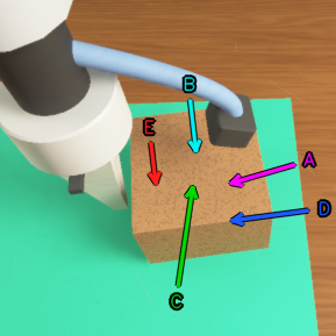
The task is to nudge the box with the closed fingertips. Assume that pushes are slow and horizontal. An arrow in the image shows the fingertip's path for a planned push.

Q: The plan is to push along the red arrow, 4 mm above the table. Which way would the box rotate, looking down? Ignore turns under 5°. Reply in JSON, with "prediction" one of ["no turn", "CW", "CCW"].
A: {"prediction": "CCW"}
